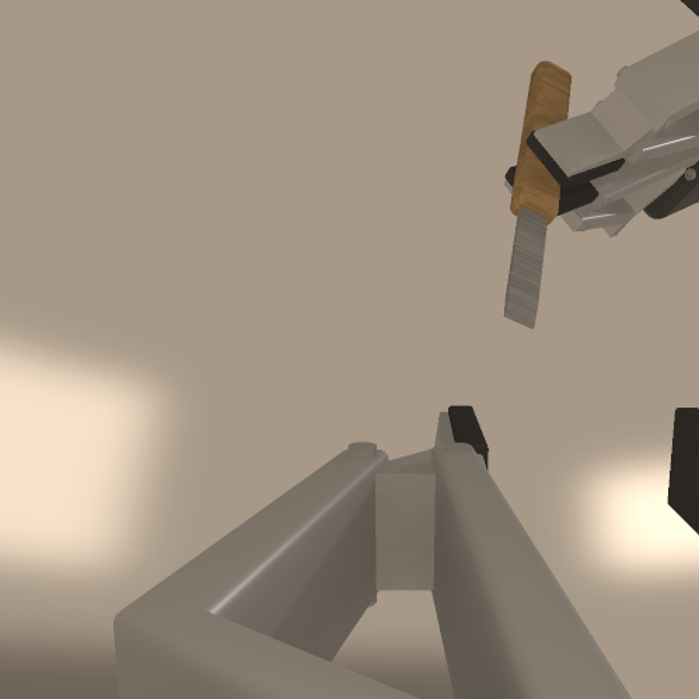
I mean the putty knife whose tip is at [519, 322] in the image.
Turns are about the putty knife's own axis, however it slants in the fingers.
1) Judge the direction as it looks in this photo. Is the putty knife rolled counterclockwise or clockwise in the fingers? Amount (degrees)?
clockwise, 5 degrees
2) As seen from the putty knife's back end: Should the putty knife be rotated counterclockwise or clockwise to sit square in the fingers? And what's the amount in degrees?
clockwise, 5 degrees
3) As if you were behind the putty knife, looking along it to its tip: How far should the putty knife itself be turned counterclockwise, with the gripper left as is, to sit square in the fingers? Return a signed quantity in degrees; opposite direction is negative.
-5
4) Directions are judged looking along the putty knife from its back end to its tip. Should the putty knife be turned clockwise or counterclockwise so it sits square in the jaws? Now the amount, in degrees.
clockwise, 5 degrees
